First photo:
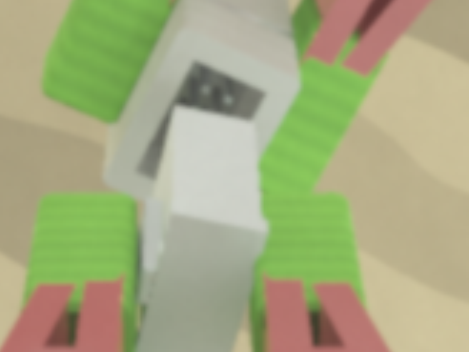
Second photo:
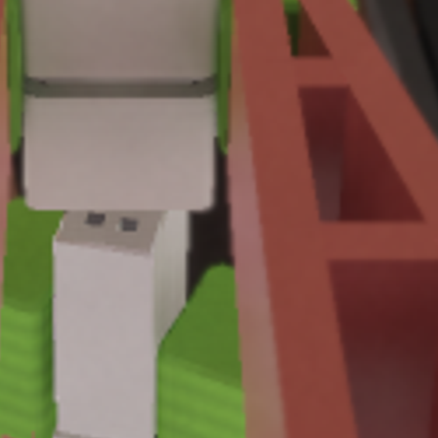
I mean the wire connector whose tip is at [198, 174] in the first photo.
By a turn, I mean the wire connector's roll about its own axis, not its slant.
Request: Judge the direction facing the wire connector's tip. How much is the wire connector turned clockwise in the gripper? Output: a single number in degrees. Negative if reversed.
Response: -13.3

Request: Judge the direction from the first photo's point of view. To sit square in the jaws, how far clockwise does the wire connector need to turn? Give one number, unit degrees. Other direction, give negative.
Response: -13.3

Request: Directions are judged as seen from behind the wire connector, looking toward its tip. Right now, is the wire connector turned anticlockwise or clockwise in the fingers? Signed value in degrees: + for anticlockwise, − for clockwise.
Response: -13.3
